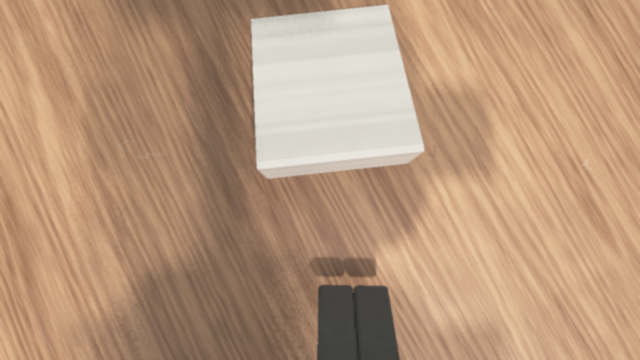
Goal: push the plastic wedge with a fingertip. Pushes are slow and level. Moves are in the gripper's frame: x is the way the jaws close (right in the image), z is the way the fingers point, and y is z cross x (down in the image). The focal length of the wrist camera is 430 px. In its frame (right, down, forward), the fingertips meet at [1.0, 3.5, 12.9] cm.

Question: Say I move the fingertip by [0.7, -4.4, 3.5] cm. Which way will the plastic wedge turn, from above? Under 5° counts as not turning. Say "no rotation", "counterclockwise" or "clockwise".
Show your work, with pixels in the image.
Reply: The push goes from [352, 296] to [376, 111].
In the image, it goes mostly up.
The center of mass is at [331, 105].
The push's line passes right of the center of mass.
Pushing up, right of the center of mass, turns it counterclockwise.
Answer: counterclockwise

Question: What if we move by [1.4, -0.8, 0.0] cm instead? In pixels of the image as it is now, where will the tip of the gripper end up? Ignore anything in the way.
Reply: [402, 276]

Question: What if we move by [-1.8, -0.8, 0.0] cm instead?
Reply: [292, 276]
